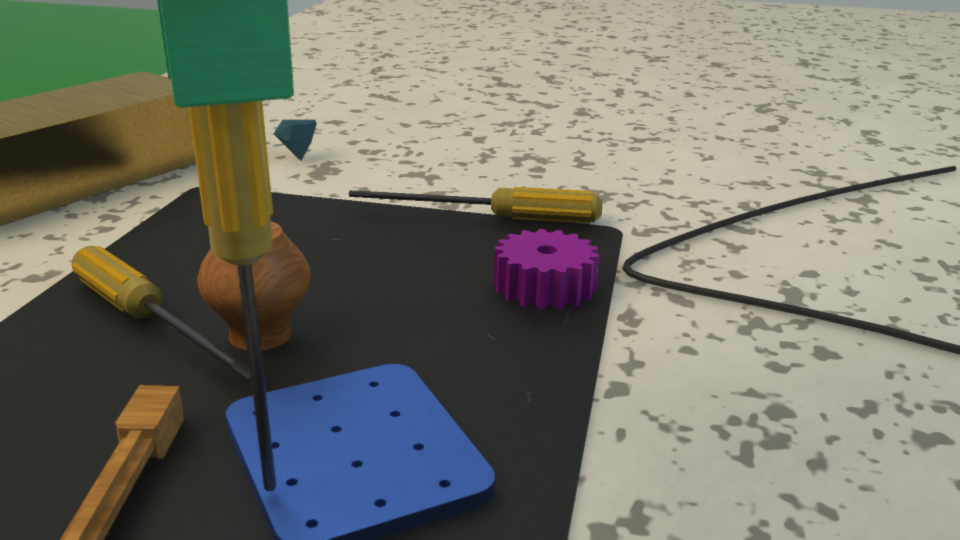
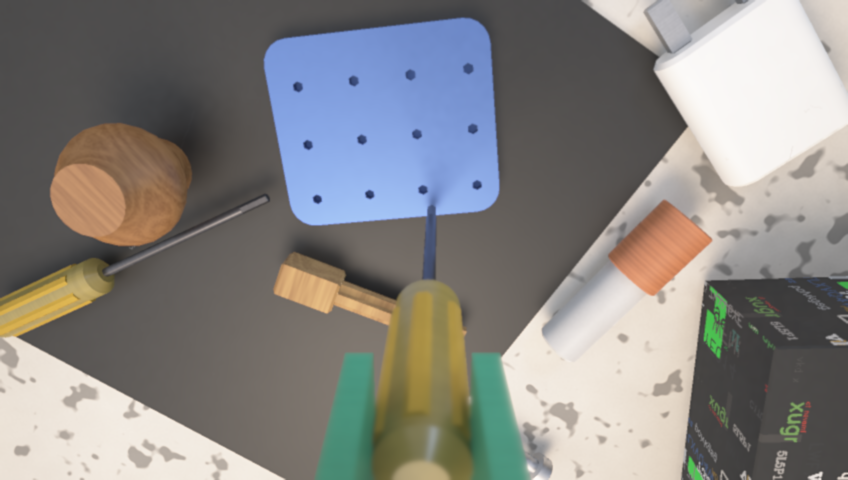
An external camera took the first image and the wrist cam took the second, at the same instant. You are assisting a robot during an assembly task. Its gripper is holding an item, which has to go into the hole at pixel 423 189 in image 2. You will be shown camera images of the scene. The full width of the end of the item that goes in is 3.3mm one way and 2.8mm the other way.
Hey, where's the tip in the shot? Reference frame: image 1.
[270, 488]

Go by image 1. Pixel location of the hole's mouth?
[291, 482]

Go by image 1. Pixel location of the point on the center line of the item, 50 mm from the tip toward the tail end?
[251, 323]

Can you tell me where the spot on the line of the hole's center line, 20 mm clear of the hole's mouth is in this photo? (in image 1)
[286, 420]

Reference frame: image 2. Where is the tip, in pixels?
[431, 209]

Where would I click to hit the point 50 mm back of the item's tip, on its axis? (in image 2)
[429, 270]

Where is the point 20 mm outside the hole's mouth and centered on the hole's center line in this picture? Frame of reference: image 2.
[419, 206]

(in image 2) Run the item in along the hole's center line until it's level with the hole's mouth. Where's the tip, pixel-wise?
[431, 207]

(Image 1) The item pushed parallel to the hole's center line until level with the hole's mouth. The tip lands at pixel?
[270, 493]

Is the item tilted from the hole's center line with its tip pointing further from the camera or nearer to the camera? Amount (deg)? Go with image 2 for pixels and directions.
Nearer, 1°

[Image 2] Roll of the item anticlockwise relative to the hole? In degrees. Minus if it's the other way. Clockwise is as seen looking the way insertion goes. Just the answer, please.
-6

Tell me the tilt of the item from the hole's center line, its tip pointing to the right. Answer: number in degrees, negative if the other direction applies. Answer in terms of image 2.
-2

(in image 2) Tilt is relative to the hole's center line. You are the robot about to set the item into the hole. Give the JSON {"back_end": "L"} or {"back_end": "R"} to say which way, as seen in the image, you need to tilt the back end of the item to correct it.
{"back_end": "L"}

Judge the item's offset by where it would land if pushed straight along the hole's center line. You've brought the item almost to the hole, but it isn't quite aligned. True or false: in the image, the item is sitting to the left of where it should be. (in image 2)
False

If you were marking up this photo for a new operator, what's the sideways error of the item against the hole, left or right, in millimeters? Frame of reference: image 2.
Right, 4 mm

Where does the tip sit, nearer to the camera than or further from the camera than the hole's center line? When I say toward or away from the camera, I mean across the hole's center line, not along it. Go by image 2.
Further

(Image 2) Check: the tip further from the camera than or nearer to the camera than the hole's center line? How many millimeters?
Further, 5 mm

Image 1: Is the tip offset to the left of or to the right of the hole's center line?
Left

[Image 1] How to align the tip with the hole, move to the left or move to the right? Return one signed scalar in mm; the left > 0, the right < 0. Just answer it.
-6
